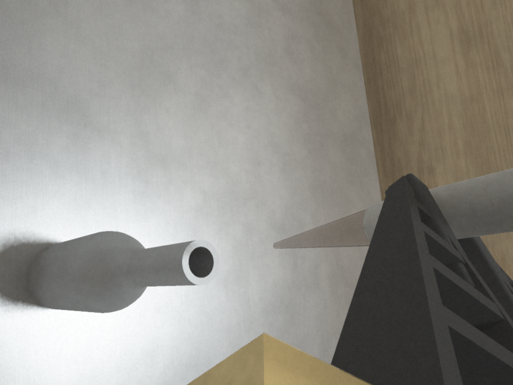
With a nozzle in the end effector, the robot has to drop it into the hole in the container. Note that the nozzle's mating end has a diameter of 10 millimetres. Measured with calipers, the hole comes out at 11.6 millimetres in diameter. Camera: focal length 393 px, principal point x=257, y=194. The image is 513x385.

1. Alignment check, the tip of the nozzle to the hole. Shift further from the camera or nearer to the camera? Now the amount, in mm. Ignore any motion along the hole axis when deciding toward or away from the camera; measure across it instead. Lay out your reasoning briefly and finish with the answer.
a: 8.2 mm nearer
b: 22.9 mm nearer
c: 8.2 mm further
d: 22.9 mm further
Tip at x=275, y=245, hole at x=201, y=262
Gap along the axis ≈ 31.1 mm
Pushed straight in, it lands at x=217, y=252
Its miss has a component of 17.1 px further from the camera
Scale that way ≈ 2.09 px/mm
Offset = 17.1 / 2.09 = 8.2 mm
Final answer: a

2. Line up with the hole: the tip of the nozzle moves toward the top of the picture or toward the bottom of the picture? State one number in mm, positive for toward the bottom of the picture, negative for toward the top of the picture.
+2.9

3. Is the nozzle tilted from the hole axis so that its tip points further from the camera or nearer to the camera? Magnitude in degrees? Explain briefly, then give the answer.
If it were straight, the nozzle would be seen about 47° from end-on
It's seen about 37° from end-on
Its back end leans 47 - 37 = 10° nearer to the camera, so its tip points further from the camera
Final answer: 10 degrees further

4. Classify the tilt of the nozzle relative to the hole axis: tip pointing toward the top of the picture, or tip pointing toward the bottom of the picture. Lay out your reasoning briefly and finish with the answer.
Tip at x=275, y=245
50 mm back along its center line: x=402, y=221
If it were straight, that would be at x=421, y=228
The difference has a component of 8.3 px toward the top of the picture
At about 4.19 px/mm, that's 8.3 / 4.19 = 2.0 mm
Its back end leans asin(2.0 / 50) = 2° that way, so its tip points toward the bottom of the picture
Final answer: Down
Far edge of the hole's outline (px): x=213, y=260
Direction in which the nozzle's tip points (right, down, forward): [-0.56, 0.22, 0.80]
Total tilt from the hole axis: 10 degrees
